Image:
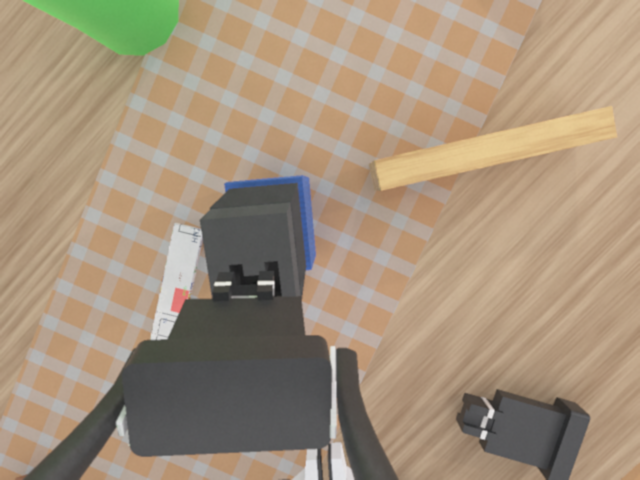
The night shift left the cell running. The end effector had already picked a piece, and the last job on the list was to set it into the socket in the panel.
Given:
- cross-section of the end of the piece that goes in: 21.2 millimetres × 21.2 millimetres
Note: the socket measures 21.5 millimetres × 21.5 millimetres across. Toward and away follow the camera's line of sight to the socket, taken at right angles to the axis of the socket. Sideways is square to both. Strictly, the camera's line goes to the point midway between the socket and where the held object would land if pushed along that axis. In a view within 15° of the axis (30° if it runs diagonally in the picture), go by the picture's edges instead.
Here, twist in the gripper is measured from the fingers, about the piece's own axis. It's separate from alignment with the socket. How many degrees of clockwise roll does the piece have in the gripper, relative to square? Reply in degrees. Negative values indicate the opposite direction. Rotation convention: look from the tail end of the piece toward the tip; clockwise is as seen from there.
0.0
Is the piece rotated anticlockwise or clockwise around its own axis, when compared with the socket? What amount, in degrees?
5.5 degrees clockwise
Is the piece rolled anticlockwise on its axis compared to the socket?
no
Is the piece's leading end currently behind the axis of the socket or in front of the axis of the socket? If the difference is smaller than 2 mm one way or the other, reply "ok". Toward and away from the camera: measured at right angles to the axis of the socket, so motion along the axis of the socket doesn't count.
in front
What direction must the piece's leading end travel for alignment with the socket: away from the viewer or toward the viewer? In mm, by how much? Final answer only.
4 mm away
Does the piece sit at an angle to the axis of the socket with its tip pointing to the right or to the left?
left
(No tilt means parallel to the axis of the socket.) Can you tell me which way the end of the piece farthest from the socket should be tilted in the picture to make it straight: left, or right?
Left
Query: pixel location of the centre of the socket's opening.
(256, 286)
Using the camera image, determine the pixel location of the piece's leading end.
(247, 295)
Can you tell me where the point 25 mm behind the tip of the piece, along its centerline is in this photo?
(243, 322)
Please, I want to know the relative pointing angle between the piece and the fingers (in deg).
10.7
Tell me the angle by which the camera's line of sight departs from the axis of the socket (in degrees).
21.9
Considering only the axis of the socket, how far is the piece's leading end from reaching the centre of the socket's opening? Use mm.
22 mm
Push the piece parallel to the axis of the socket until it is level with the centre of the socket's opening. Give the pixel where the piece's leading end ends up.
(255, 276)
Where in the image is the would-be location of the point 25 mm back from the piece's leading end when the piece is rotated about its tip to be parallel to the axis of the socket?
(237, 322)
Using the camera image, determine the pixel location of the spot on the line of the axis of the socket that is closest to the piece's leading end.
(248, 306)
